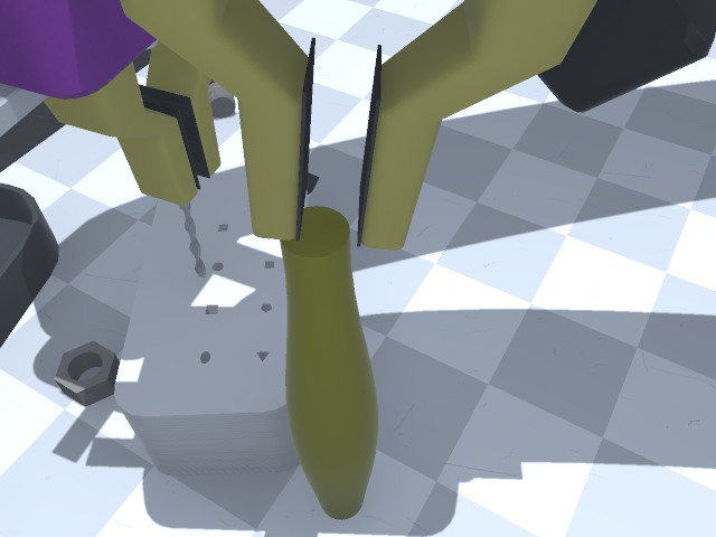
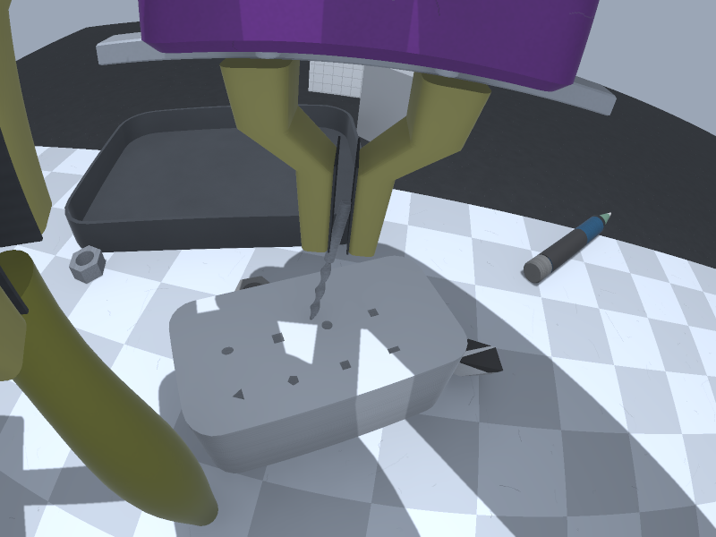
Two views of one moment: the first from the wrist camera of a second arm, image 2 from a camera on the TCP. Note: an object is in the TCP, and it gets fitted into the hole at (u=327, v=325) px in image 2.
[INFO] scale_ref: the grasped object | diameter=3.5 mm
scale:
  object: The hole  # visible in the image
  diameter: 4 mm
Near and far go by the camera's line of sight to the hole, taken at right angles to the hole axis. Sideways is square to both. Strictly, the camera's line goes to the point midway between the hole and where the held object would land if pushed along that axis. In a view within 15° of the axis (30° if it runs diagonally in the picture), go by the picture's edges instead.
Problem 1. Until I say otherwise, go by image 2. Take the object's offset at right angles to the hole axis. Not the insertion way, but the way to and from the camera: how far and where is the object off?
3.1 mm too far from the camera
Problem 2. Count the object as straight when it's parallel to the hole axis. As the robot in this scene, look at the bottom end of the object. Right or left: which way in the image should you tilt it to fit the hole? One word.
right
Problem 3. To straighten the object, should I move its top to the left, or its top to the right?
Top to the left
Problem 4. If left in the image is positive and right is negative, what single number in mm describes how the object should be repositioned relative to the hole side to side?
-5.6 mm
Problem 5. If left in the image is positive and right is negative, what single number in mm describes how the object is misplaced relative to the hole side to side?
+5.6 mm
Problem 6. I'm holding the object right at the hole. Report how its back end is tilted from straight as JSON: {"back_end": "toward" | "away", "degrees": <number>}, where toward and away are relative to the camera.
{"back_end": "away", "degrees": 5}
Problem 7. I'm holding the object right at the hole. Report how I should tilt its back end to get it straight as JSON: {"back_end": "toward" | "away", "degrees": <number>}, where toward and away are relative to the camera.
{"back_end": "toward", "degrees": 5}
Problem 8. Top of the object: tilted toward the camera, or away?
Away
